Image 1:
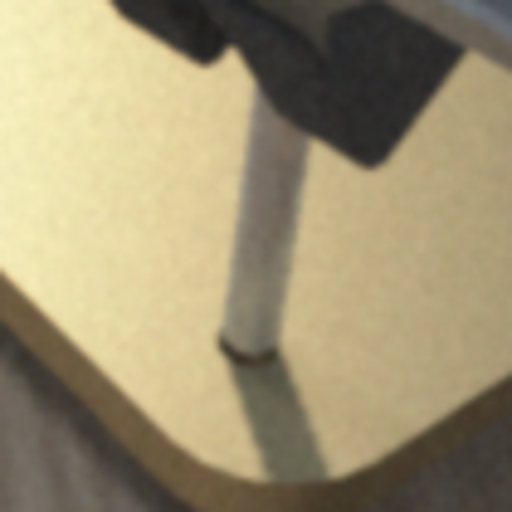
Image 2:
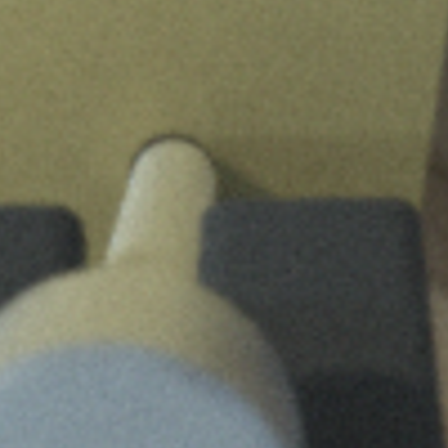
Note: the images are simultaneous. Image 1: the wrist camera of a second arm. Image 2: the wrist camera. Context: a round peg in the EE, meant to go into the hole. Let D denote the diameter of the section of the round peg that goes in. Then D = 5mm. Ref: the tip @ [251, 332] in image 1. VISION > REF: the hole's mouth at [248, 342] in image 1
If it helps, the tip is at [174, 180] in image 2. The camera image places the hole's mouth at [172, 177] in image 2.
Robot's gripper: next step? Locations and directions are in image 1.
It's lined up and straight, so slide it straight in.
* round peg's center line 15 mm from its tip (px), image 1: [268, 213]
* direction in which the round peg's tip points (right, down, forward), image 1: [0.03, 0.66, 0.75]
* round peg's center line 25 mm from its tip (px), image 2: [157, 261]
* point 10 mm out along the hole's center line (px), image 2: [166, 205]
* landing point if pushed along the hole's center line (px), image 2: [174, 177]
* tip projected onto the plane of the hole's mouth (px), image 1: [249, 343]
